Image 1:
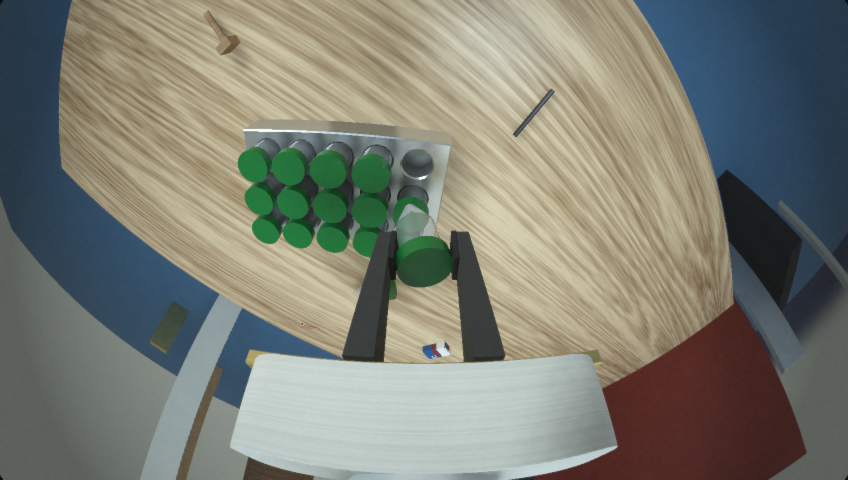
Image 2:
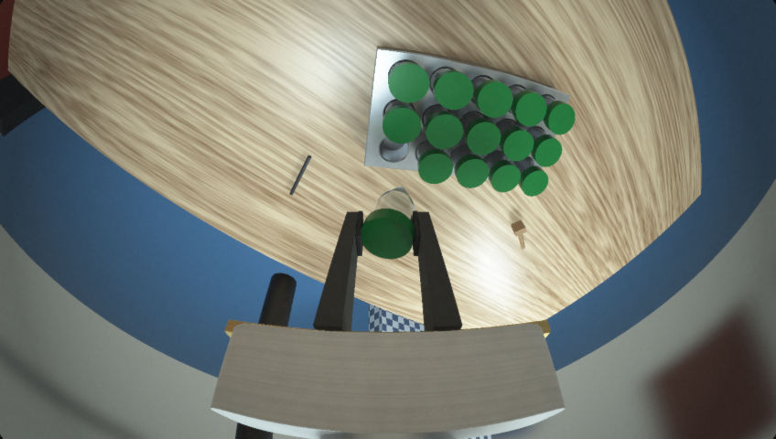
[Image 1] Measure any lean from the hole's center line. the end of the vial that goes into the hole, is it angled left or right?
left
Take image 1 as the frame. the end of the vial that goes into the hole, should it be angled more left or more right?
right
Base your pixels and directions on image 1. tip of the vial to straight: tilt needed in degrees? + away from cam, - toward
+2°
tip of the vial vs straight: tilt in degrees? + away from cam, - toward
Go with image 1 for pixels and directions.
-2°
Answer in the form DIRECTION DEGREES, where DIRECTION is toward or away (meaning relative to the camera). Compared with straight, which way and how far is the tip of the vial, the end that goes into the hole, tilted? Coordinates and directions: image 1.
toward 2
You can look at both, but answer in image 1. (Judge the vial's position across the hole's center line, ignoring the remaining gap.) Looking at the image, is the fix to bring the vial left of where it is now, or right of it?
The fix is to bring it right.
